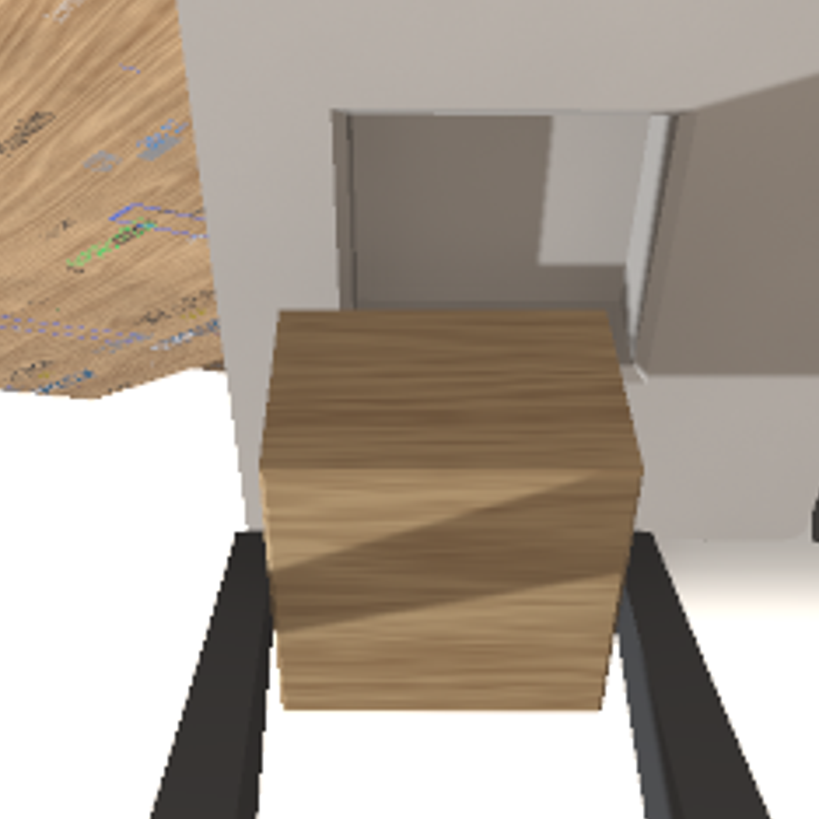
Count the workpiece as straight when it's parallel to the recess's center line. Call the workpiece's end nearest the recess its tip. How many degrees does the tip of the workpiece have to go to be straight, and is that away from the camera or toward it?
5°, toward the camera

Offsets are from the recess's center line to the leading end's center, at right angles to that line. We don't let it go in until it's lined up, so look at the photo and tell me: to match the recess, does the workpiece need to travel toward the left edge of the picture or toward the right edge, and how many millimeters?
Toward the right edge, 11 mm

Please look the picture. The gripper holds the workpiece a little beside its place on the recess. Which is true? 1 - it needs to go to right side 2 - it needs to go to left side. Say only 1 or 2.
1

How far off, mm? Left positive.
11 mm

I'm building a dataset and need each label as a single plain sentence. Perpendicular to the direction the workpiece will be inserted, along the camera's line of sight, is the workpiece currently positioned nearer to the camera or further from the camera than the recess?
It is positioned further from the camera.

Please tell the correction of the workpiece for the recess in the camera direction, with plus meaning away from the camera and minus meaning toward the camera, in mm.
-13 mm

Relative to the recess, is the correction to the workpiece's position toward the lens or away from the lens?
Toward the lens
